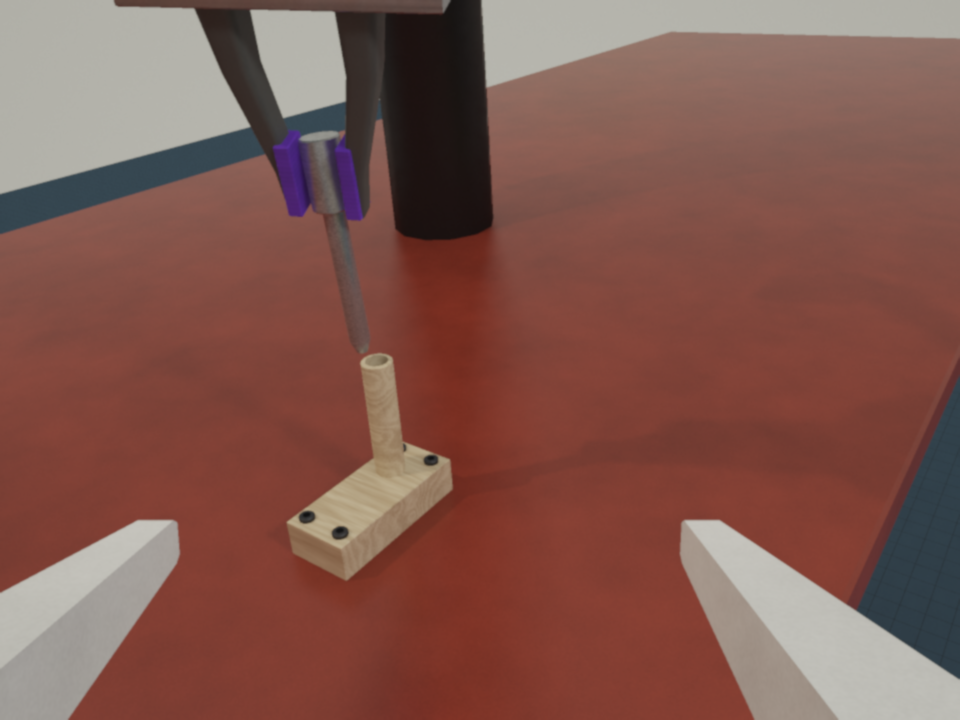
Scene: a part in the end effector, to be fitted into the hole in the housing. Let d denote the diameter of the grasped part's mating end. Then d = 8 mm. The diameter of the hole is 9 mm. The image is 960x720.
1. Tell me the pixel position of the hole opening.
x=376, y=360
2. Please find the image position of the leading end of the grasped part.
x=362, y=350
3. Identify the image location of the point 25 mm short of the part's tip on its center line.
x=349, y=289
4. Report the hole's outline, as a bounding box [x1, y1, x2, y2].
[364, 355, 388, 366]
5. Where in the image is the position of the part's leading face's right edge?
x=368, y=349
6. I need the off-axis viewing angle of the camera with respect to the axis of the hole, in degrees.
63
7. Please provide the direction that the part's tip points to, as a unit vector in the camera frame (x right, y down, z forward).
[0.12, 0.88, 0.46]
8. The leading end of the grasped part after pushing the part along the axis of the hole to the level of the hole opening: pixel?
x=363, y=360
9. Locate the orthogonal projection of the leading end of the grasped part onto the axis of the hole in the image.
x=375, y=351
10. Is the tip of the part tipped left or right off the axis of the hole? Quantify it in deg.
3 degrees right
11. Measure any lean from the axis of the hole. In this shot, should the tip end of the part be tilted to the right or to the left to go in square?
It should be tilted to the left.
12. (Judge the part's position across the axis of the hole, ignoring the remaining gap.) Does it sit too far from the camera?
Yes.
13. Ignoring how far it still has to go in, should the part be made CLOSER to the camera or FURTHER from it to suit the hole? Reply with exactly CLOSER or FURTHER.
CLOSER
